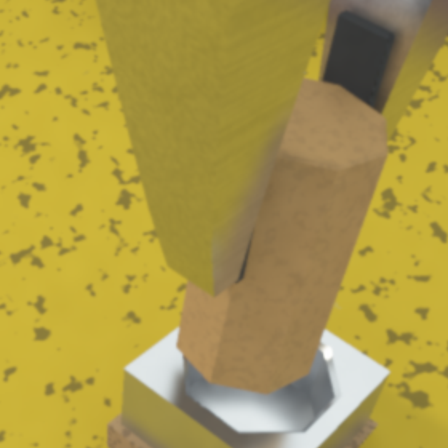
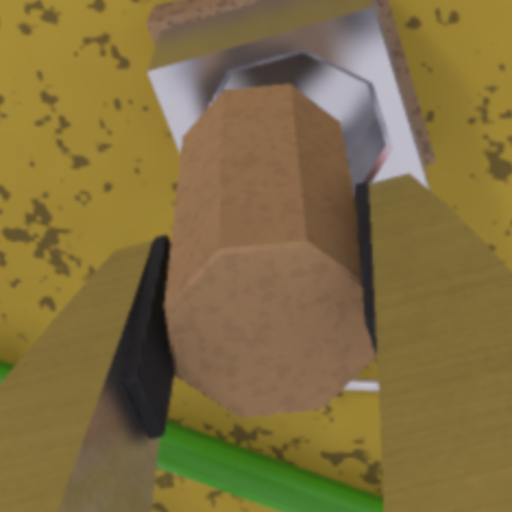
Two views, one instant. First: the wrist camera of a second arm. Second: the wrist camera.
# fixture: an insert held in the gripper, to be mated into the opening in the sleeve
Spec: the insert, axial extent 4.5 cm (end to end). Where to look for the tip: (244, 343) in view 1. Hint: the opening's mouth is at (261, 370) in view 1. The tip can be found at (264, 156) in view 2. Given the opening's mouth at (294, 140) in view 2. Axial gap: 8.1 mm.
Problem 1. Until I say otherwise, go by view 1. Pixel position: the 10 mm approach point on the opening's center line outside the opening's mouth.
(270, 333)

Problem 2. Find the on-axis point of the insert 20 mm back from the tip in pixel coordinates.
(268, 255)

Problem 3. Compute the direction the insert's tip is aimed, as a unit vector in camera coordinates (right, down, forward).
[-0.17, 0.66, 0.73]

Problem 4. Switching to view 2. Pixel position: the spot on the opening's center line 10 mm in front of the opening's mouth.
(293, 171)

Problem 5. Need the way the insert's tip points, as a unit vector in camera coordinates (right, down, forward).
[-0.04, -0.39, 0.92]

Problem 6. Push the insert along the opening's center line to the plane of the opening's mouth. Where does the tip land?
(266, 132)

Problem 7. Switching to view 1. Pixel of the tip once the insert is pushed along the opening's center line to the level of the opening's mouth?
(237, 373)

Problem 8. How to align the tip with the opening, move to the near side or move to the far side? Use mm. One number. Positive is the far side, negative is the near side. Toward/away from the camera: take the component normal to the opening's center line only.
2.1

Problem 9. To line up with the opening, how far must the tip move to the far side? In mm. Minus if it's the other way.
2.1

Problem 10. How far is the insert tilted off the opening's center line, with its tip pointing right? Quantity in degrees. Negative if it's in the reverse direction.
-1

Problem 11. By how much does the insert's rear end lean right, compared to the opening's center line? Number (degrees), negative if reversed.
1

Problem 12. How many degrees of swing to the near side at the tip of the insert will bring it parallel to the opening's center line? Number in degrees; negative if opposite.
-3

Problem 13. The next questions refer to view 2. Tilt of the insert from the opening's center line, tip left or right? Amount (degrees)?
3° left

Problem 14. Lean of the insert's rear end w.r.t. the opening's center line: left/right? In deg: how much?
3° right

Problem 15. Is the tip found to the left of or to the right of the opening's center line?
Left
